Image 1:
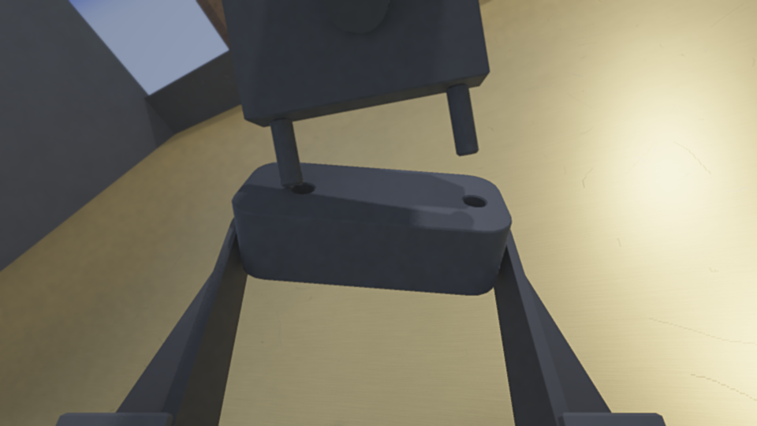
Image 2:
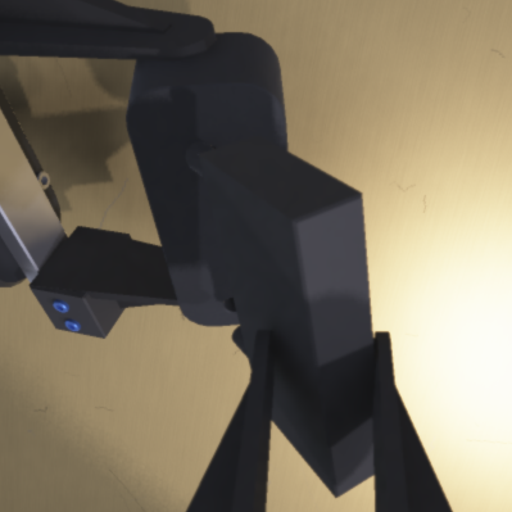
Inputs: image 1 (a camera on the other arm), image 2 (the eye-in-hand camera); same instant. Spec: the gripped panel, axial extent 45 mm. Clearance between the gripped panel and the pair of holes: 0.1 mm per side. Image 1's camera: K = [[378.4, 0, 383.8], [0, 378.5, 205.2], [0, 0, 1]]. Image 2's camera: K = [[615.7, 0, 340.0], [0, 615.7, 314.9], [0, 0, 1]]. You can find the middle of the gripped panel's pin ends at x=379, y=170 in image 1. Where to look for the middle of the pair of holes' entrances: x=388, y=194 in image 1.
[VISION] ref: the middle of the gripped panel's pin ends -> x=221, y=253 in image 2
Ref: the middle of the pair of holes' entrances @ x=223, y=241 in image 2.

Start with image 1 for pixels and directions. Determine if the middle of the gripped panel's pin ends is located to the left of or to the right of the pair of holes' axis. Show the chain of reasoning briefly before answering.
Leading end at x=379, y=170, pair of holes at x=388, y=194
Gap along the axis ≈ 6.0 mm
Pushed straight in, it lands at x=377, y=193
Its miss has a component of 11.0 px left
Scale that way ≈ 4.2 px/mm
Offset = 11.0 / 4.2 = 2.6 mm
So: left
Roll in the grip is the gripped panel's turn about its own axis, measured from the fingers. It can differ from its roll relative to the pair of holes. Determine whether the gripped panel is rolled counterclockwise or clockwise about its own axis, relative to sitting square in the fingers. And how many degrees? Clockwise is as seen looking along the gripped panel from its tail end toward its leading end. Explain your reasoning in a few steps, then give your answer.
Across its leading end, its midline runs from x=282, y=187 to x=478, y=152
Square in the fingers, that would run from x=288, y=187 to x=480, y=151
So it's rolled about 8° counterclockwise
So: counterclockwise, 8 deg
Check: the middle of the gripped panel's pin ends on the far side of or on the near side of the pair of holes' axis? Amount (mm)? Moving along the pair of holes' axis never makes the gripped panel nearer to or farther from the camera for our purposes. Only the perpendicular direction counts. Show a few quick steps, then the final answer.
Image 1: leading end at x=379, y=170, pair of holes at x=388, y=194
Image 2: leading end at x=221, y=253, pair of holes at x=223, y=241
Let g be the gap along the axis, d the offset away from image 1's camera, and s the offset to the right in image 1
s ≈ -2.6 mm
In image 1 it looks 5.3 mm out along the axis: 0.88 g + 0.48 d + 0.01 s = 5.3
In image 2 it looks -0.4 mm across the axis (right is positive): 0.99 d + 0.16 s = -0.4
Solving: g = 6.0 mm, d = 0.0 mm
So: 0.0 mm
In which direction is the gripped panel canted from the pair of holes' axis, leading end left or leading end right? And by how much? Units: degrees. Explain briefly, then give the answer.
Leading end at x=379, y=170
20 mm back along its center line: x=363, y=83
If it were straight, that would be at x=384, y=81
The difference has a component of 21.9 px left
At about 4.64 px/mm, that's 21.9 / 4.64 = 4.7 mm
Its tail end leans asin(4.7 / 20) = 14° that way, so its leading end points right
So: right, 14 deg
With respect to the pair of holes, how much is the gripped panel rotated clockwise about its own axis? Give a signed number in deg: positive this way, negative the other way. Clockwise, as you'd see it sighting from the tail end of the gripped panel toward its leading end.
-1
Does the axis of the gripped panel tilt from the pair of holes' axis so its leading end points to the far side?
no
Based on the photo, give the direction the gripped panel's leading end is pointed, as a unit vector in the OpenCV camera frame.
[0.17, 0.98, 0.04]
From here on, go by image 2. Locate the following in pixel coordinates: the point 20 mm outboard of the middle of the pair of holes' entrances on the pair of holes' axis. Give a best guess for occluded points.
x=223, y=314
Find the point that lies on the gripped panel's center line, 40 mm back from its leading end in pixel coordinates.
x=330, y=354
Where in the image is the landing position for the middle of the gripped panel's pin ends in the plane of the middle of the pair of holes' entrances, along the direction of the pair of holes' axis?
x=221, y=232
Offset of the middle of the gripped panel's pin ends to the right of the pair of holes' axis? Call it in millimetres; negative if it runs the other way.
-0.4
